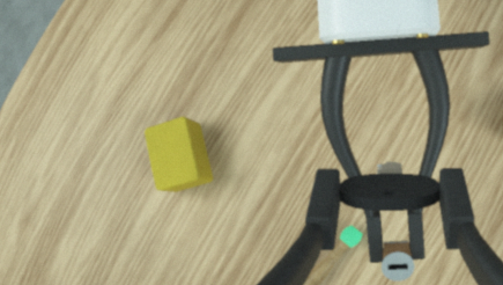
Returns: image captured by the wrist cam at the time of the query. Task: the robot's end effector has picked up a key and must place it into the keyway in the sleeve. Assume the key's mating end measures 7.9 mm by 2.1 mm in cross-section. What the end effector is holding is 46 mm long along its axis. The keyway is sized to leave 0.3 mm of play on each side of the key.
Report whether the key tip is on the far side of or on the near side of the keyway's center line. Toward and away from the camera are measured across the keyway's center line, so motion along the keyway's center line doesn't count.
Near side
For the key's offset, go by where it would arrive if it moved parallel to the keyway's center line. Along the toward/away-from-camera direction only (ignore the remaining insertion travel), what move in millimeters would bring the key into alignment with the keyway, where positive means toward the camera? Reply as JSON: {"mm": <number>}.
{"mm": -52}
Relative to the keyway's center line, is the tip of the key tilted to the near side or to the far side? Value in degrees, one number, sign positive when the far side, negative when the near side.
0
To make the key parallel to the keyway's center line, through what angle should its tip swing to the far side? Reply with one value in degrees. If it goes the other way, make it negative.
0
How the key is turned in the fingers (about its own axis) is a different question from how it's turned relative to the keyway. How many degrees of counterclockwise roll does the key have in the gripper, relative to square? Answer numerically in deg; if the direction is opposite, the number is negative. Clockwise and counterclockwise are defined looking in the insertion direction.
0
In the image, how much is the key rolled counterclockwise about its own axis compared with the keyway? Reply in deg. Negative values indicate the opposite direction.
-2
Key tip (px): (389, 164)
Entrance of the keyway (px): (397, 266)
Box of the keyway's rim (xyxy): [387, 263, 408, 270]
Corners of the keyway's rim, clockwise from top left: (387, 264), (407, 263), (408, 269), (388, 270)
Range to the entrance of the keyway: 20.8 cm
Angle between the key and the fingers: 21 degrees
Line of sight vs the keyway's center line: 25 degrees
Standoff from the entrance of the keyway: 29 mm
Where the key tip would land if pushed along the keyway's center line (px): (388, 149)
